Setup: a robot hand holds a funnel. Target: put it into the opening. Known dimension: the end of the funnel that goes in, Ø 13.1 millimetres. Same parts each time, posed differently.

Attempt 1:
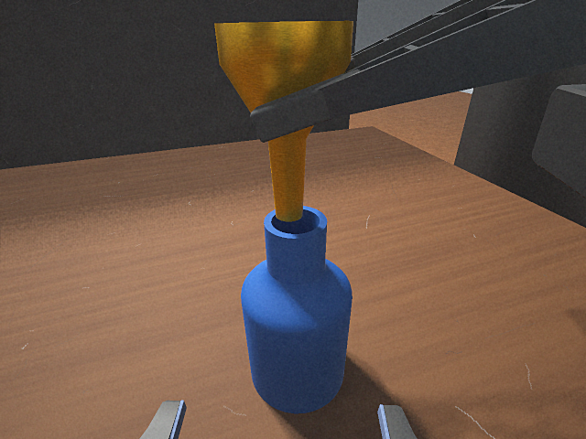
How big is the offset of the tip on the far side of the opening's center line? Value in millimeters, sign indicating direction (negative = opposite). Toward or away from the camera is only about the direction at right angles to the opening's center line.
0.3

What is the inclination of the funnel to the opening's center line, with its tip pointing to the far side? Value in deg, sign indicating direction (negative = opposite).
0

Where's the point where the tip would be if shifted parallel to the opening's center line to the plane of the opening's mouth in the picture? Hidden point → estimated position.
(289, 220)

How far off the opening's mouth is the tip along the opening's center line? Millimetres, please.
2.6 mm

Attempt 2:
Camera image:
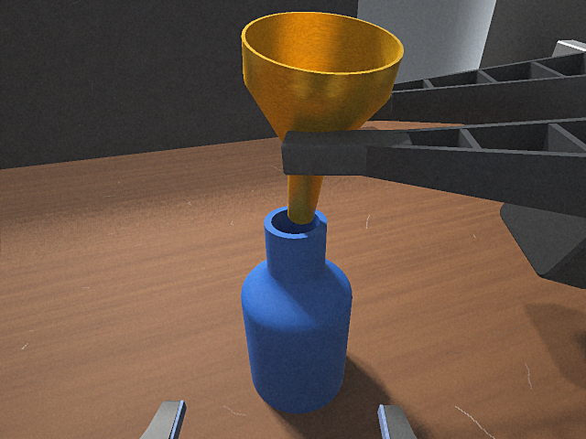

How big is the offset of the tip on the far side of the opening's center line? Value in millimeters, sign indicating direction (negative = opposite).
1.2

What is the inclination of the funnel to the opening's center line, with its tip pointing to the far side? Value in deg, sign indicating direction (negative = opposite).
17

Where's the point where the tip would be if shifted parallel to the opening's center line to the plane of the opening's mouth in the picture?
(300, 218)

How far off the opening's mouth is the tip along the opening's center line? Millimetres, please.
2.1 mm

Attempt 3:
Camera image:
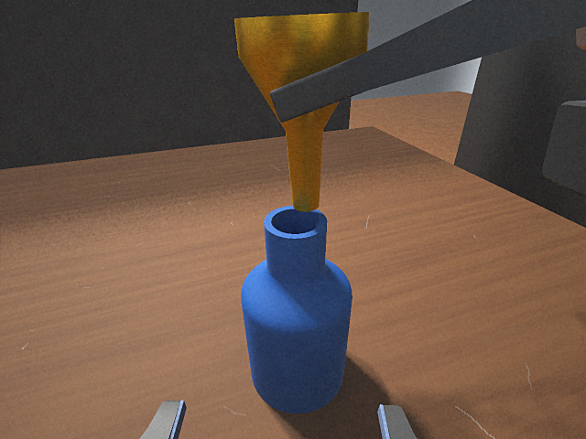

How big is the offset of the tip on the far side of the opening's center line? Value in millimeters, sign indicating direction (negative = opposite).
4.8

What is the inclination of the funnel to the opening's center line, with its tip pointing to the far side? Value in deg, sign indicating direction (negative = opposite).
1

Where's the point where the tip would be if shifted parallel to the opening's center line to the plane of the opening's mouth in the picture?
(305, 214)

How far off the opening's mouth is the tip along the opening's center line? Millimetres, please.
4.3 mm

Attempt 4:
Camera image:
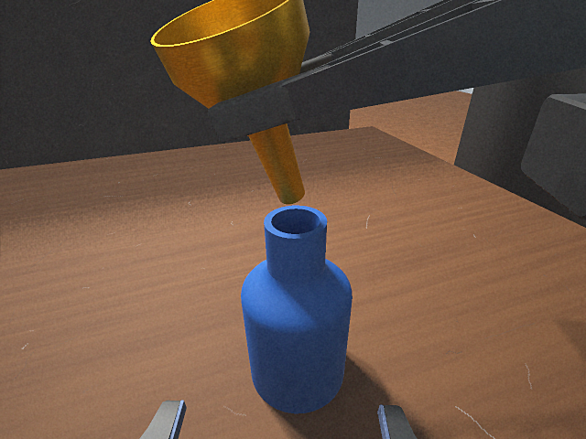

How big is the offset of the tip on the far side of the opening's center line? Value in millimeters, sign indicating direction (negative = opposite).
4.2

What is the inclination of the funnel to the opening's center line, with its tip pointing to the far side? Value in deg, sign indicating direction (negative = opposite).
15

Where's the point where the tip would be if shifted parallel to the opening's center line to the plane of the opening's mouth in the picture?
(292, 215)

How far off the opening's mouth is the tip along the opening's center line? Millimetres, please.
9.2 mm

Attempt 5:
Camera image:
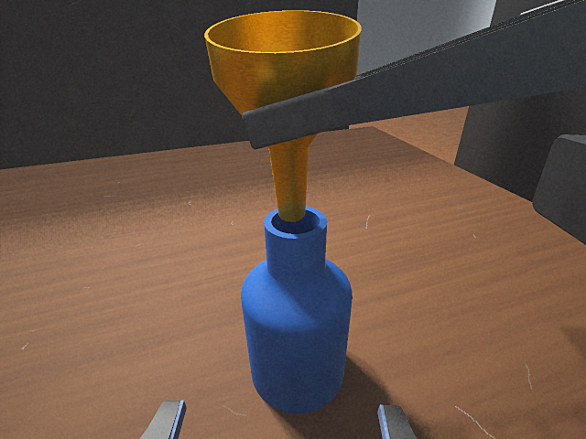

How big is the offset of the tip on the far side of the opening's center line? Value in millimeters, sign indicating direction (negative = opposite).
1.4

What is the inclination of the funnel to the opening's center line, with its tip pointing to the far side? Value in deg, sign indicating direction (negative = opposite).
13

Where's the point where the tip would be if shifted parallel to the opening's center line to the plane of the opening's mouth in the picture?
(291, 218)

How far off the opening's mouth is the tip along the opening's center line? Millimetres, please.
2.8 mm

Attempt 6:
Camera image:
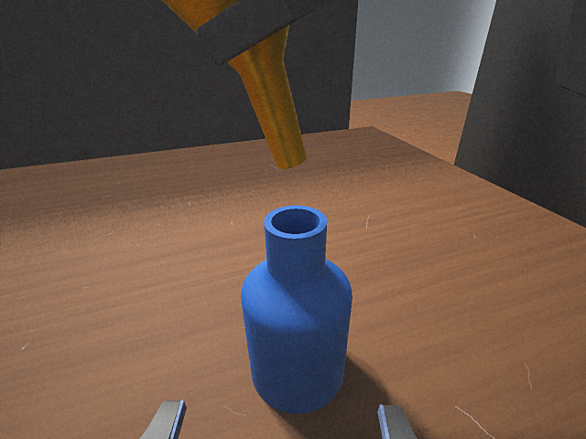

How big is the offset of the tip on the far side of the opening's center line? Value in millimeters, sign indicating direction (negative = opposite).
-4.9

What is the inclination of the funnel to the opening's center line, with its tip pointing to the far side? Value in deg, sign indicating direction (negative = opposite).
1

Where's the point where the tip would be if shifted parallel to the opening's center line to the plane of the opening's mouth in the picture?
(292, 227)

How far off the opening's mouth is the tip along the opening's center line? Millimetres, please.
26.3 mm

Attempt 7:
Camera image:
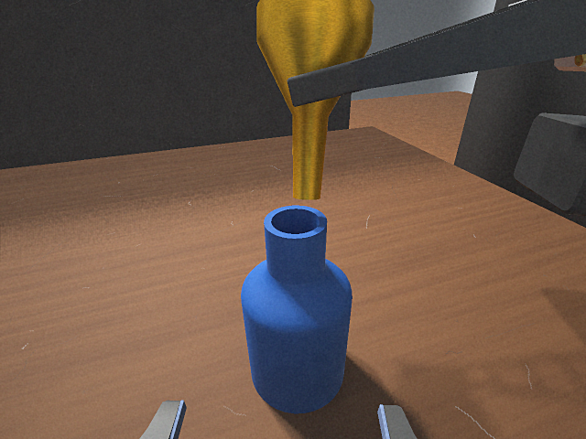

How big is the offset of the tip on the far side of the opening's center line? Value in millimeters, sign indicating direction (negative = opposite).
3.2

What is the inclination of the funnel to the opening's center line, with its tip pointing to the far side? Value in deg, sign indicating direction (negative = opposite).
-17

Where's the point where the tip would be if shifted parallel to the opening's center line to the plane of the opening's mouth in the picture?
(306, 216)

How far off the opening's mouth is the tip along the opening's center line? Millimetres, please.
8.5 mm

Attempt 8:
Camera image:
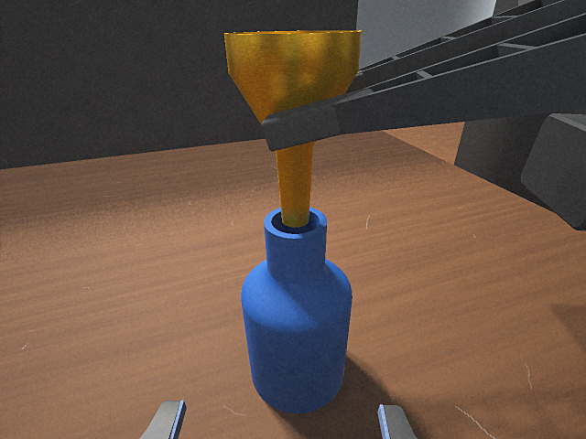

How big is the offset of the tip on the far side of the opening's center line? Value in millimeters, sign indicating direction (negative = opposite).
0.0

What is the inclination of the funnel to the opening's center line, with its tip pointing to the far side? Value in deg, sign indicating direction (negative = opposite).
0

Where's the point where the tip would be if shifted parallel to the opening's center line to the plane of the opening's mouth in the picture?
(295, 220)

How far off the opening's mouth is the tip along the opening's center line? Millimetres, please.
0.2 mm
